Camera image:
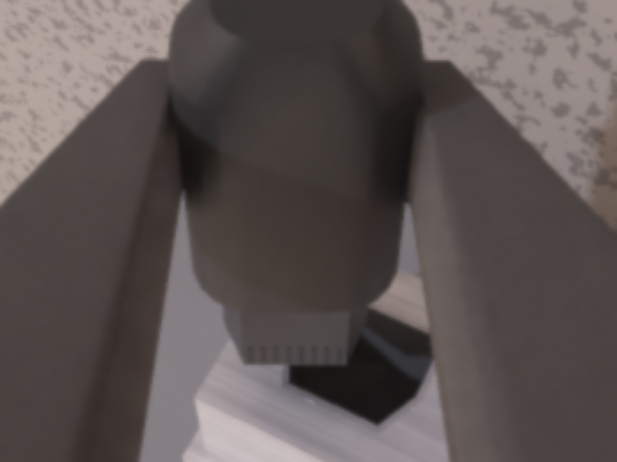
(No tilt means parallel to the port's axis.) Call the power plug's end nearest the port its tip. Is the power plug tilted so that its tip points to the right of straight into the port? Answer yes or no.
no

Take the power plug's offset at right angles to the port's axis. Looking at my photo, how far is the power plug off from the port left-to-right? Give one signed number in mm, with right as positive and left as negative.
-7 mm

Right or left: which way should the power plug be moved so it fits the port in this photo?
right

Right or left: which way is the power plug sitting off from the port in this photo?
left

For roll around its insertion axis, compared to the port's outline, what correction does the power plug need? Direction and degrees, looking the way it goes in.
Clockwise 27.5°

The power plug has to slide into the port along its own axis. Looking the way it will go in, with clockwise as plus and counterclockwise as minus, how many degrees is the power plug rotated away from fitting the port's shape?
-27.5°

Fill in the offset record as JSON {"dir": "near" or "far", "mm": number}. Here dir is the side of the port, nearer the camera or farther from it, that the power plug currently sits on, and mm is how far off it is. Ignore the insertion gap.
{"dir": "far", "mm": 1}

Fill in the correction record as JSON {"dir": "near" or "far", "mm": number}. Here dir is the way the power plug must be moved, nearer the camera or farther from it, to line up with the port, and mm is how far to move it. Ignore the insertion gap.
{"dir": "near", "mm": 1}
